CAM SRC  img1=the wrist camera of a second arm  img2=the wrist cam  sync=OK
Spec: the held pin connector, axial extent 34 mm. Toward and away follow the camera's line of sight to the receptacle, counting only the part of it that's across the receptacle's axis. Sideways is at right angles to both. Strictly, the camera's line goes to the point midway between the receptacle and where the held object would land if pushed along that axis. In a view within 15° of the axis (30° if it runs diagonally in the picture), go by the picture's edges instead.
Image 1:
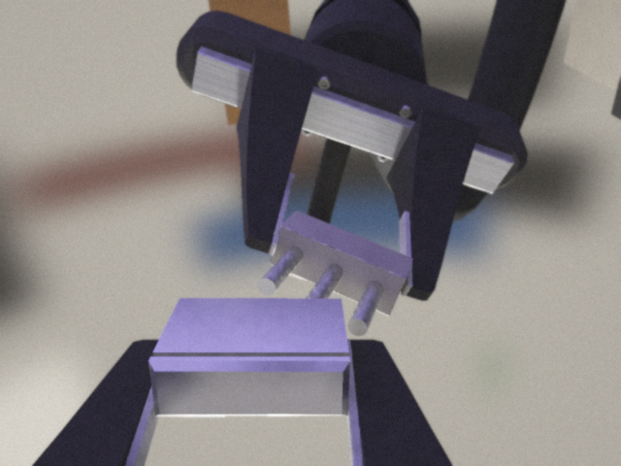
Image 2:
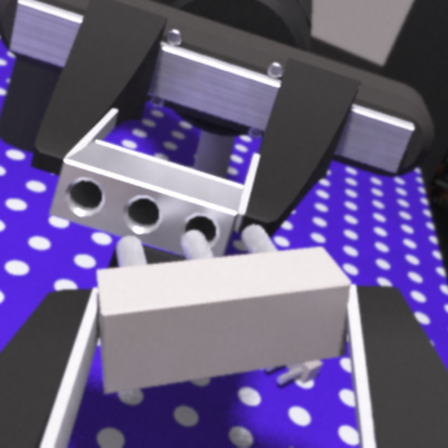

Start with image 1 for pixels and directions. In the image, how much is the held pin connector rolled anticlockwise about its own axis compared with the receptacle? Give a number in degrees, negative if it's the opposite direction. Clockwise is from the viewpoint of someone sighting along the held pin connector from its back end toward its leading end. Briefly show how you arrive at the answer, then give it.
Across its leading end, its midline runs from (258, 283) to (366, 331)
Matched to the receptacle, that would run from (257, 297) to (369, 316)
So it's rolled about 17° anticlockwise
Final answer: 17
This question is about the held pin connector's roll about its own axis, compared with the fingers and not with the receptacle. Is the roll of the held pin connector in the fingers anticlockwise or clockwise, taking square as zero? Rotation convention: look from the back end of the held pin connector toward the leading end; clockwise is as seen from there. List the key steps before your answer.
Across its leading end, its midline runs from (258, 283) to (366, 331)
Square in the fingers, that would run from (259, 281) to (365, 333)
So it's rolled about 3° clockwise
Final answer: clockwise
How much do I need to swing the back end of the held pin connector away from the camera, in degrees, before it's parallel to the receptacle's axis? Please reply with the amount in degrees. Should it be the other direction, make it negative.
3
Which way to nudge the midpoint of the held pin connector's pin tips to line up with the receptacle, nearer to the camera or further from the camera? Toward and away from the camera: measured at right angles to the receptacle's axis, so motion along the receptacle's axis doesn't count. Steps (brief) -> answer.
Leading end at (311, 307), receptacle at (261, 321)
Gap along the axis ≈ 6.4 mm
Pushed straight in, it lands at (311, 320)
Its miss has a component of 3.7 px nearer to the camera
Scale that way ≈ 3.85 px/mm
Offset = 3.7 / 3.85 = 1.0 mm
Final answer: further
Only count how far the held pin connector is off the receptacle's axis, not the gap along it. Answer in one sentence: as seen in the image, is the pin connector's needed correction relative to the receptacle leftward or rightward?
Its needed correction is leftward.
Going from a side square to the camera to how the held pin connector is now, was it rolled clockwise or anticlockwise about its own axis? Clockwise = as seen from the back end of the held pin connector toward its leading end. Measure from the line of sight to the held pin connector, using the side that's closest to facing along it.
clockwise
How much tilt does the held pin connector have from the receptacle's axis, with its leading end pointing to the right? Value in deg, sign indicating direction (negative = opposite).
-18
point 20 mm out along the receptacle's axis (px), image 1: (267, 282)
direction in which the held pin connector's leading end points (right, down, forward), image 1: [-0.31, 0.35, -0.88]
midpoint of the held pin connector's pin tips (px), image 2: (192, 241)
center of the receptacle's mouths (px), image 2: (142, 214)
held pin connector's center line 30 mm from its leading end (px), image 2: (226, 322)
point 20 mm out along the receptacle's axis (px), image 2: (119, 245)
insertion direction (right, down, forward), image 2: [-0.02, -0.16, 0.99]
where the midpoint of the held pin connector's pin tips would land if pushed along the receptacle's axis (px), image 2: (197, 231)
